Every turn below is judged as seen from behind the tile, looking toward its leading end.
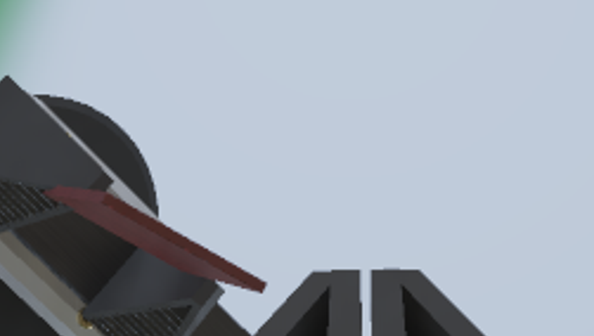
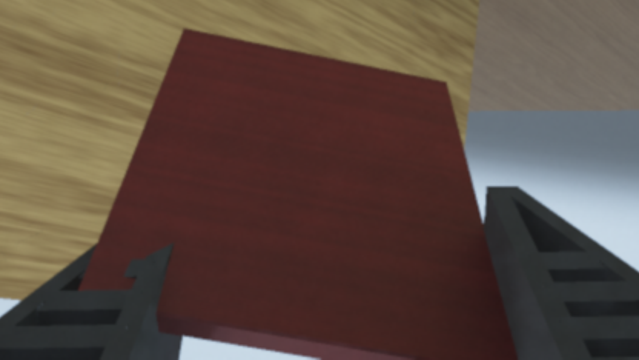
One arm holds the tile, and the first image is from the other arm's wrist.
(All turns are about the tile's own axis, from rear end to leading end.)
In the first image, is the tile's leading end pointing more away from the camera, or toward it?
toward
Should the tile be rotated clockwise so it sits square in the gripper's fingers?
no
